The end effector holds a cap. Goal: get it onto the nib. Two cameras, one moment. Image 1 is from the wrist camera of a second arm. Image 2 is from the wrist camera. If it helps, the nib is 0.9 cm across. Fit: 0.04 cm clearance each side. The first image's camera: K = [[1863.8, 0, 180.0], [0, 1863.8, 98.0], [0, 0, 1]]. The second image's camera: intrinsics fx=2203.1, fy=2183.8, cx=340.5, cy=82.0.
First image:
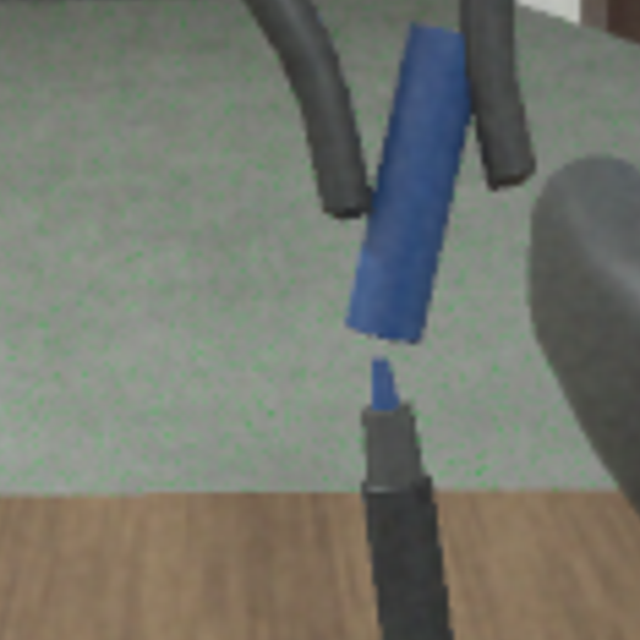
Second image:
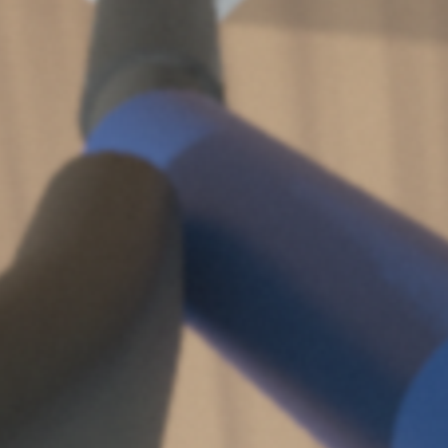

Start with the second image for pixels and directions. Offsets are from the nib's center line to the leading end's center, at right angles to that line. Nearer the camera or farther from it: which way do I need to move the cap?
Farther from it.
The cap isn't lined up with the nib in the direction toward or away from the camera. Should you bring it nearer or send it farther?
Farther
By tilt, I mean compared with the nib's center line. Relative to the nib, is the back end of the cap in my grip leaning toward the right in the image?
Yes
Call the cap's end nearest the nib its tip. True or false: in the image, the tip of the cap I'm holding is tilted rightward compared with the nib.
False
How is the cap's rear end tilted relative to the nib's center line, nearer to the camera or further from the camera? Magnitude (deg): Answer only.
Nearer, 2°
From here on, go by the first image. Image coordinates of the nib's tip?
(380, 359)
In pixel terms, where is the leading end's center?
(383, 333)
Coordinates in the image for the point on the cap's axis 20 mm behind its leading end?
(409, 209)
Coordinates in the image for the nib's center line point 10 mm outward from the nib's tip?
(371, 296)
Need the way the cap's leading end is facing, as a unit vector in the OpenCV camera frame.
[-0.20, 0.98, 0.05]
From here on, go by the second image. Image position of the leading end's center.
(164, 180)
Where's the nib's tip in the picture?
(151, 190)
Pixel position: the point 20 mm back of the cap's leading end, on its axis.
(279, 264)
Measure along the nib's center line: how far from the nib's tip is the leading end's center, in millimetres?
3.7 mm
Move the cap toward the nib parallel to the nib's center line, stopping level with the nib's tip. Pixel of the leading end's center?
(164, 164)
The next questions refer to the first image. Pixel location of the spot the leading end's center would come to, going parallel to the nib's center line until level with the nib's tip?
(386, 356)
